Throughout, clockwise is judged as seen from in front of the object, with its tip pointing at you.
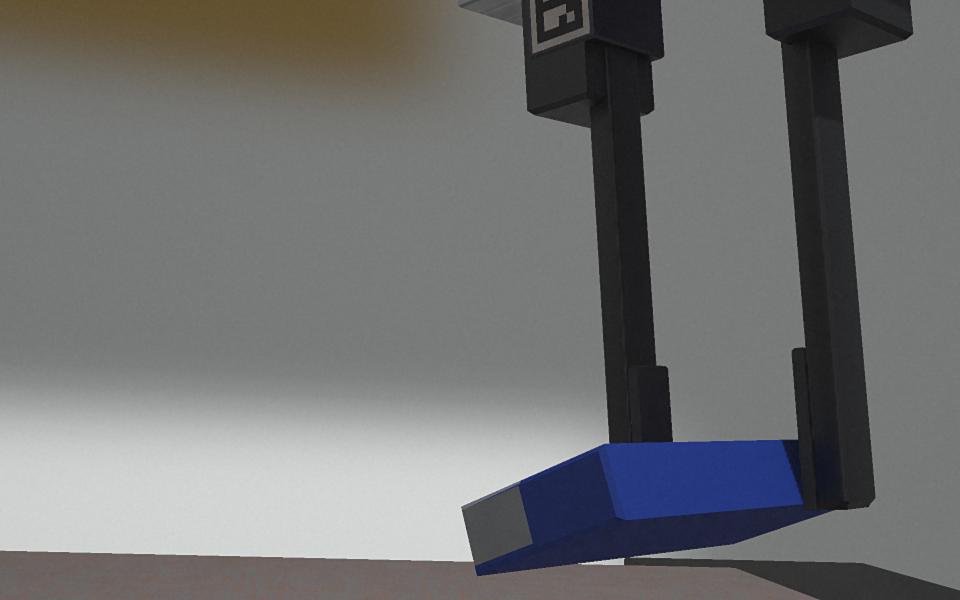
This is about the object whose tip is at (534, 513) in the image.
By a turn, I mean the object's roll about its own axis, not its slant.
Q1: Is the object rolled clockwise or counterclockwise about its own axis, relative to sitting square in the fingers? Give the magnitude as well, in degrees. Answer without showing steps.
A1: Counterclockwise, 16°
